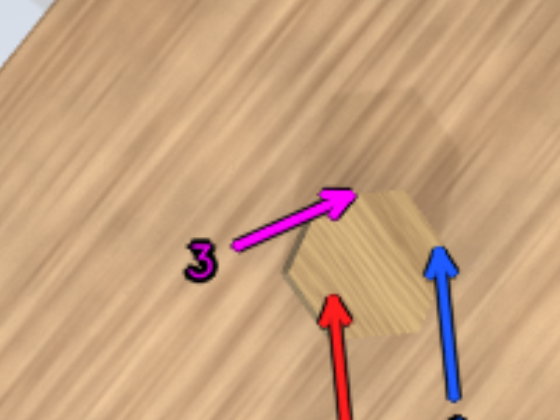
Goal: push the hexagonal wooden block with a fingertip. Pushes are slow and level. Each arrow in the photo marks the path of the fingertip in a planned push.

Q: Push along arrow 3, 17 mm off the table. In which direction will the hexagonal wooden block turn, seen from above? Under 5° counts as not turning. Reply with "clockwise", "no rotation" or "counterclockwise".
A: clockwise
